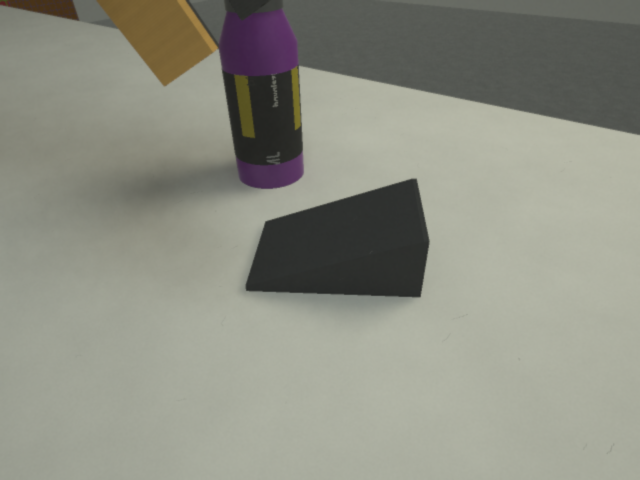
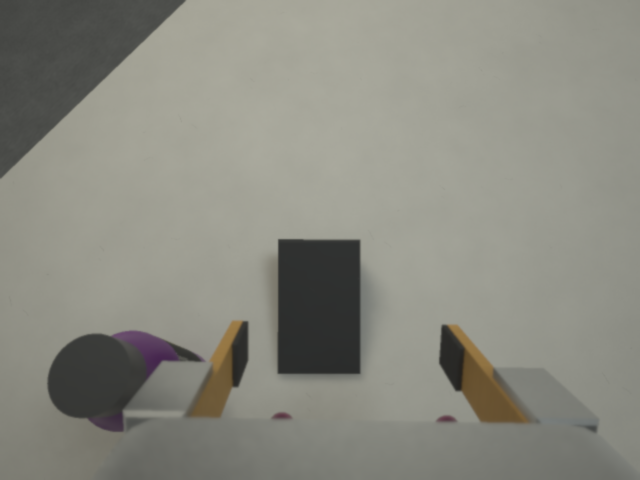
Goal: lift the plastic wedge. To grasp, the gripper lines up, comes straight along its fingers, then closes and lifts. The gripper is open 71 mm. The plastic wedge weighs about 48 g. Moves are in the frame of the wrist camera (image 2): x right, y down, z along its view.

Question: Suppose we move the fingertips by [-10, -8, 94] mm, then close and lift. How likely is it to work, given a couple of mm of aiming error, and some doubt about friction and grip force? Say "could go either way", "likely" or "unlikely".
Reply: likely

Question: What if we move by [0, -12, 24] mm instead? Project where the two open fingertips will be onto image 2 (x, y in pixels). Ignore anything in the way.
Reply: [257, 300] and [424, 303]

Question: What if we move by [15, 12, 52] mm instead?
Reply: [296, 341] and [441, 343]
